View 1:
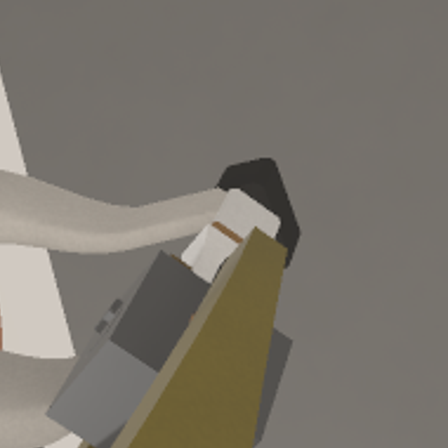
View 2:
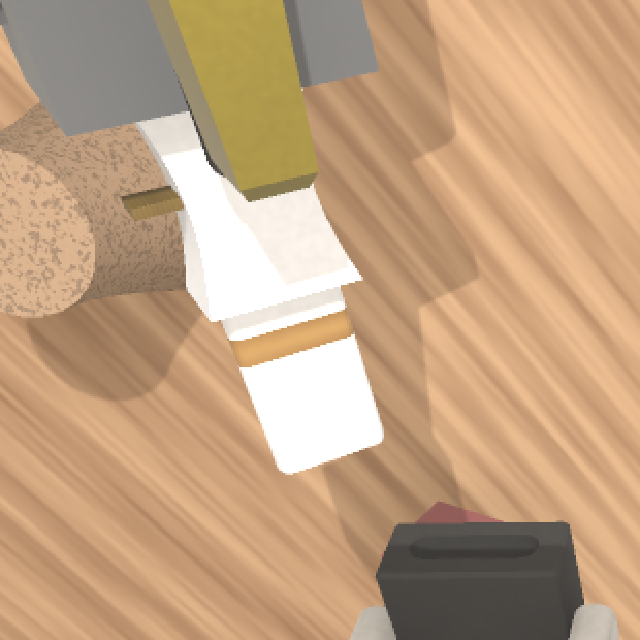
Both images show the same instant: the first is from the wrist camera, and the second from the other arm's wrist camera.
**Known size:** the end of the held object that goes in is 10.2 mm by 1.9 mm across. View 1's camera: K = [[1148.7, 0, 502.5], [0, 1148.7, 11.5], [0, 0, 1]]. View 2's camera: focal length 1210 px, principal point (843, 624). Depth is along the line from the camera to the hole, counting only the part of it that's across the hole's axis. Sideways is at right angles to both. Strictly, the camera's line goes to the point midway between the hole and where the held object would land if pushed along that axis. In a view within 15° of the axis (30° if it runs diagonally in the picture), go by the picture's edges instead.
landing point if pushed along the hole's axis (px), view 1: (258, 199)
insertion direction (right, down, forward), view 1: [0.02, -0.33, 0.94]
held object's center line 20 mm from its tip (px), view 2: (265, 255)

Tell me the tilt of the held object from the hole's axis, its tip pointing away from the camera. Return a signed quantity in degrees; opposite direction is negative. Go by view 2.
0
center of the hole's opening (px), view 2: (473, 546)

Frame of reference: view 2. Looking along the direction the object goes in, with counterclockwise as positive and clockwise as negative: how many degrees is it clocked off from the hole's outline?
36°
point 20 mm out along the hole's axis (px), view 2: (421, 348)

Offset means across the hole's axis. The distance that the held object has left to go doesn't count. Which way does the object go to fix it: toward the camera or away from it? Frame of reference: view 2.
Toward the camera, 16.3 mm.

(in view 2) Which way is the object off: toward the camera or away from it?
Away from the camera, 16.3 mm.
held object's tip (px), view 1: (254, 206)
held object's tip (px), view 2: (333, 453)
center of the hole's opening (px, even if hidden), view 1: (223, 289)
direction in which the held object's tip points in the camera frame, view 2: [0.00, 0.73, 0.68]
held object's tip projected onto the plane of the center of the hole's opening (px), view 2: (340, 474)

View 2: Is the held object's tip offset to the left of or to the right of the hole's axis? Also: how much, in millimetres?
left, 9.4 mm
